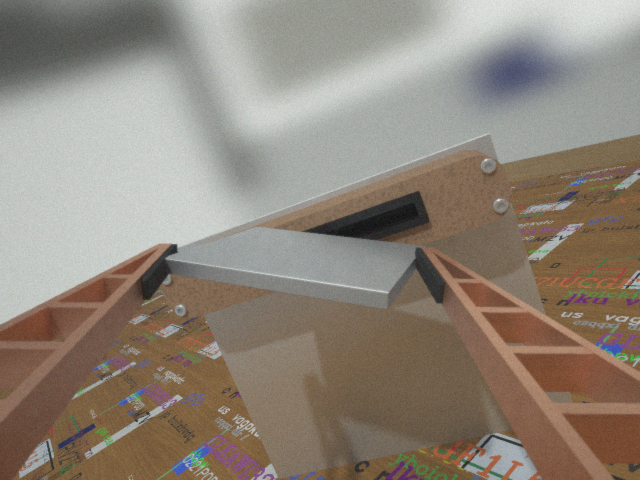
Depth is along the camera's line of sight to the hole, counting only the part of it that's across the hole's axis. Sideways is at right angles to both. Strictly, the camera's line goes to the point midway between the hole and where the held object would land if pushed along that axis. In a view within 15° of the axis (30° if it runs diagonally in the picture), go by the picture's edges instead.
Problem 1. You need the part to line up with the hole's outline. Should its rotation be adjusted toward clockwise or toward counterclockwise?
It should be adjusted toward counterclockwise.

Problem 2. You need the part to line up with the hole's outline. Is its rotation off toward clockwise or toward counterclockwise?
It's off toward clockwise.

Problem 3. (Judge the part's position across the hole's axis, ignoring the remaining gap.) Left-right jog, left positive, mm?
1.1 mm

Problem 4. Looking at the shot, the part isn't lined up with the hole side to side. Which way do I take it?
Left

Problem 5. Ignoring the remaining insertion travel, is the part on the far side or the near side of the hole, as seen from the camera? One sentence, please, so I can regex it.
It is on the near side.

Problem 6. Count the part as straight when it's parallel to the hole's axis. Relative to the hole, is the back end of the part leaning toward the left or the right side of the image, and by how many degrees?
Toward the left side, 12 degrees
